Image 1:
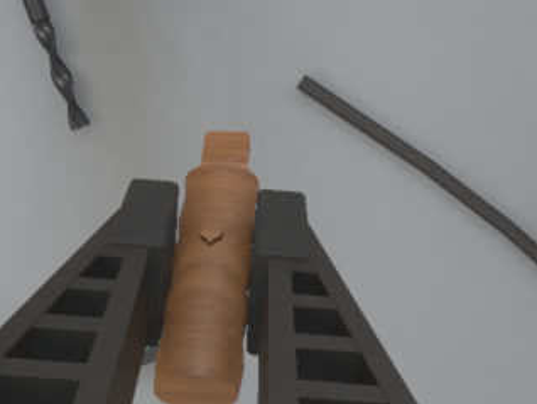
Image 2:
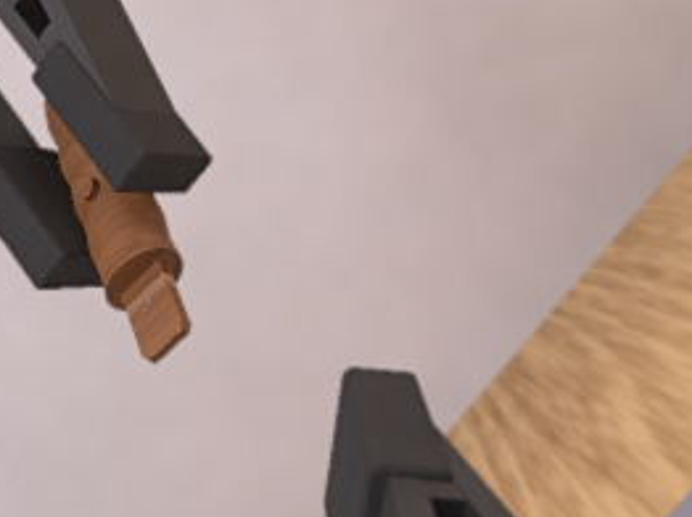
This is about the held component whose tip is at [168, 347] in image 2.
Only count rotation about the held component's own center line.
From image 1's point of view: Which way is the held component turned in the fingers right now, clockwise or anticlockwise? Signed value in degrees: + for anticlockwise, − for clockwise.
5
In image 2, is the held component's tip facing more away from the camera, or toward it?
Toward
